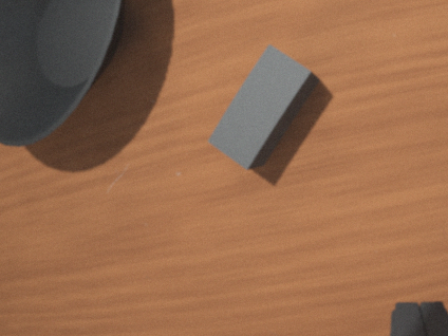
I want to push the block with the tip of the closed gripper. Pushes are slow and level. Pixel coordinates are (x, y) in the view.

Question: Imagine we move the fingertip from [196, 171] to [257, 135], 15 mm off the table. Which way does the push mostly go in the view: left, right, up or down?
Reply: right

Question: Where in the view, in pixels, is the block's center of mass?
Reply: [265, 108]

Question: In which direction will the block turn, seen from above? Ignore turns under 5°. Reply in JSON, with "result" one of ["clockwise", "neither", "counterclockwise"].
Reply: {"result": "counterclockwise"}
